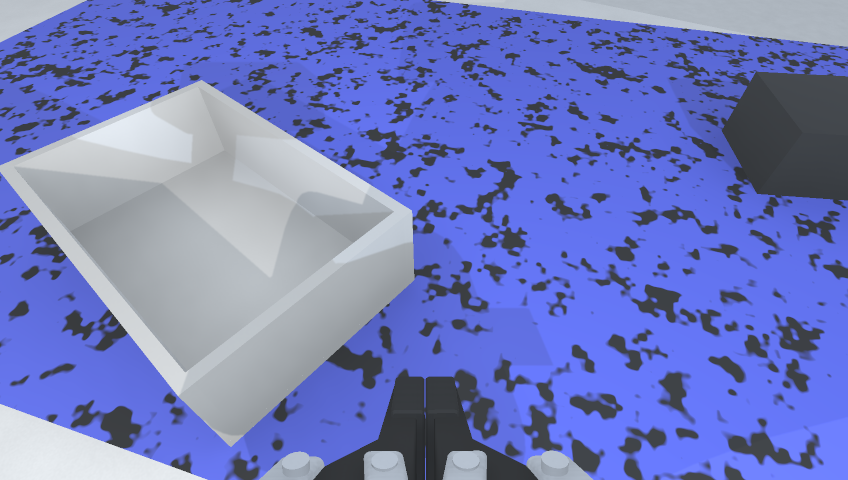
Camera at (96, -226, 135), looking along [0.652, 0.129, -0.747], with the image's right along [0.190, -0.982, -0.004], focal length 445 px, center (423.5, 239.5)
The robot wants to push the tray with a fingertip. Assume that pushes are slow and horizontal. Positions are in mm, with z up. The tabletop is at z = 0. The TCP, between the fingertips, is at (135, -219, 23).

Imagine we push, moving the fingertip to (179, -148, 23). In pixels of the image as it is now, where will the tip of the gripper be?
(242, 248)

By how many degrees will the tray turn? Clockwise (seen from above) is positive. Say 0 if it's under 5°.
0
